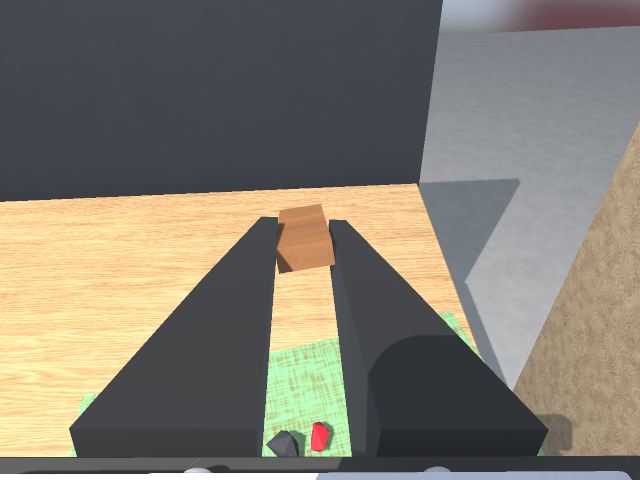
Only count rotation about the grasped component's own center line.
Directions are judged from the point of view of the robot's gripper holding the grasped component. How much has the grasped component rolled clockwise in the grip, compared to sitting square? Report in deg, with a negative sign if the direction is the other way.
-12
